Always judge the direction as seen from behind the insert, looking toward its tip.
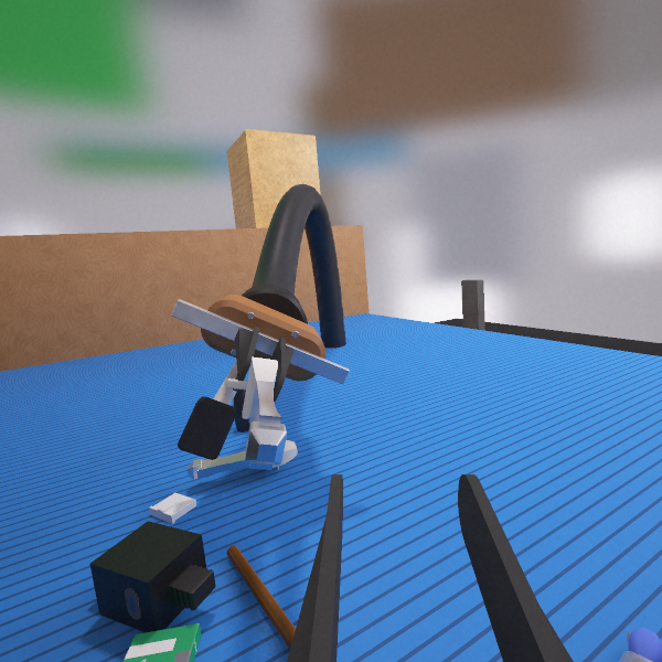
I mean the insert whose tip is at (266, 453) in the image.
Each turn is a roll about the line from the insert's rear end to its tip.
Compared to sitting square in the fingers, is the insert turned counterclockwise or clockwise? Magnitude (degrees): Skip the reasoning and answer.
Clockwise, 13°
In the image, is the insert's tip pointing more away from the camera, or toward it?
Toward
